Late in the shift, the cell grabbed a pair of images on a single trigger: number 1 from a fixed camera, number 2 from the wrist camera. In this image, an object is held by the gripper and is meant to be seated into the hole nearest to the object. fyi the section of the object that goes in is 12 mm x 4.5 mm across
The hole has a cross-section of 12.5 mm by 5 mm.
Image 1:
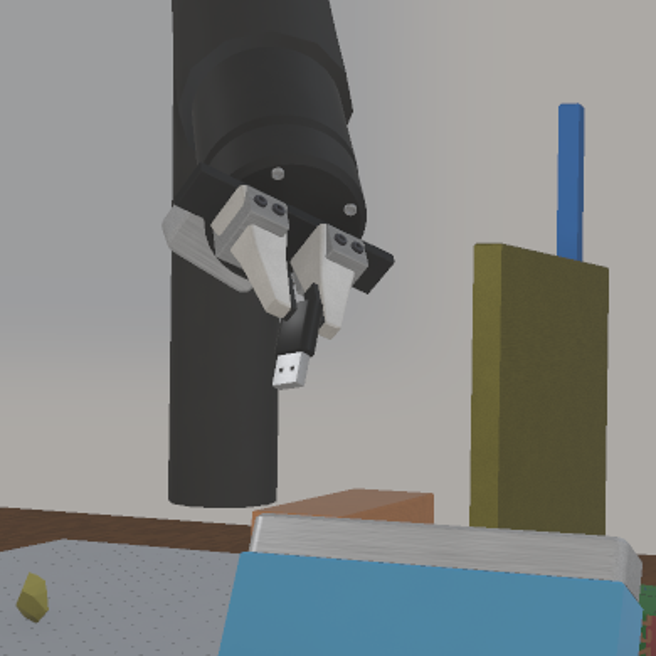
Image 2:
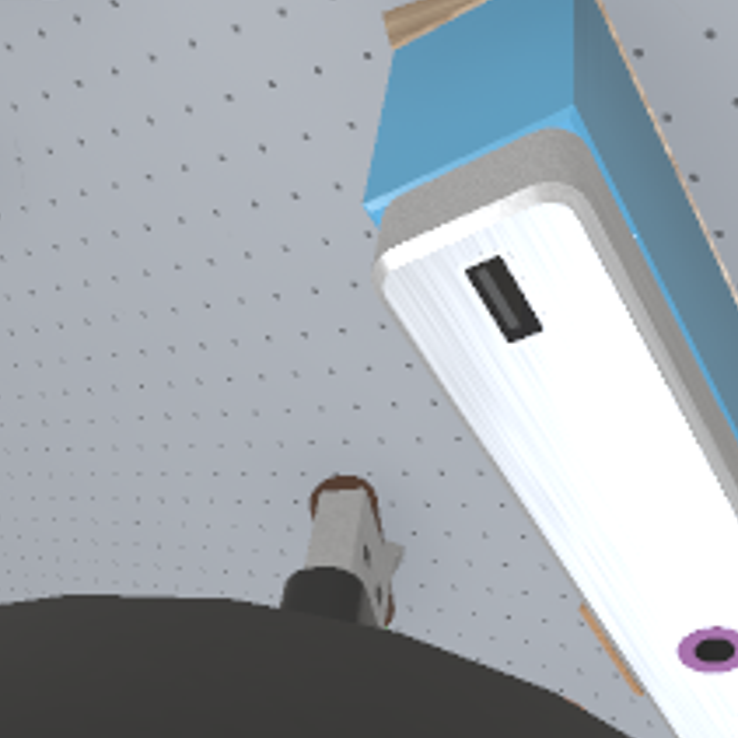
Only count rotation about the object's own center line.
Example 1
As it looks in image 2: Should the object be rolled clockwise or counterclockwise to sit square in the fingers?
clockwise
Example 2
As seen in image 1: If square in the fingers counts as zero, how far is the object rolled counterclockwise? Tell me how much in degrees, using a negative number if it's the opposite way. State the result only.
-16
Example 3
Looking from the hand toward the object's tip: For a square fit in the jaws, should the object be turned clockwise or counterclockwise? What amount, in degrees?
clockwise, 16 deg
